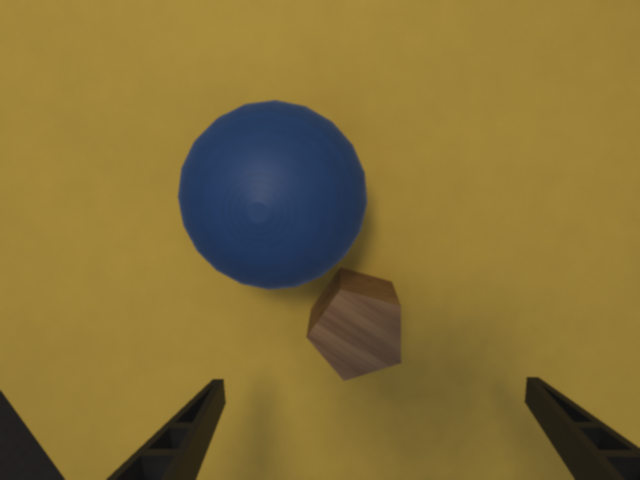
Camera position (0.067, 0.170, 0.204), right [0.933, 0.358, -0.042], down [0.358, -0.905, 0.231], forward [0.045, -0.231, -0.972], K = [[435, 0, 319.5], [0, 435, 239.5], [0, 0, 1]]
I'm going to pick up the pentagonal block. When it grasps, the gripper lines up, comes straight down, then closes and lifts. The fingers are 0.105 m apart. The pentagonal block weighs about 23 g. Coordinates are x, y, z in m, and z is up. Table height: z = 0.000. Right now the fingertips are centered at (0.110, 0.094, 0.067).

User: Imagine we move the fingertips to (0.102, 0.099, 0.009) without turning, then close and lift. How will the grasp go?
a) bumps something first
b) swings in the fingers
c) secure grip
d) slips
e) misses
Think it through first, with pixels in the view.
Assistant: Open fingertips: (242, 307) and (462, 304)
Their height above the table: 0.009 m
Way in: clear.
The fingers overlap it by 0.023 m from their tips.
Width at the pads: 0.039 m
Once gripped, the pads press on it head-on.
Weight: about 23 g
Center of mass: (356, 320), 0.005 m horizontally from the middle of where it's gripped
The pads can hold that.
Answer: c

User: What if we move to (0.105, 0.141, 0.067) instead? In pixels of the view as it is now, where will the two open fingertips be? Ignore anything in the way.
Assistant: (252, 266) and (579, 260)

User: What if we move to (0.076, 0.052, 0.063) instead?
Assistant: (108, 443) and (384, 444)

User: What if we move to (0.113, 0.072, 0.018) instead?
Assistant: (241, 372) and (465, 371)

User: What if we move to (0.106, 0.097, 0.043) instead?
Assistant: (232, 345) and (494, 343)

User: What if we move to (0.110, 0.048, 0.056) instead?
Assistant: (197, 468) and (459, 469)
